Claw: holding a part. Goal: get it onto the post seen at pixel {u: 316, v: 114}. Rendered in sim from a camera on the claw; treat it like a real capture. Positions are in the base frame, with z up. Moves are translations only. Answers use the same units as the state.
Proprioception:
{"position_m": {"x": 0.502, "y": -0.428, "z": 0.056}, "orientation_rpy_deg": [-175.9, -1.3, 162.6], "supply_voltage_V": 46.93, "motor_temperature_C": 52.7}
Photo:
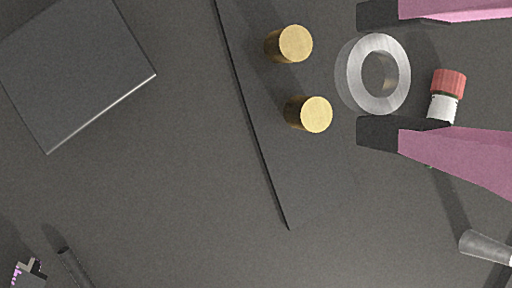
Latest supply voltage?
46.93 V
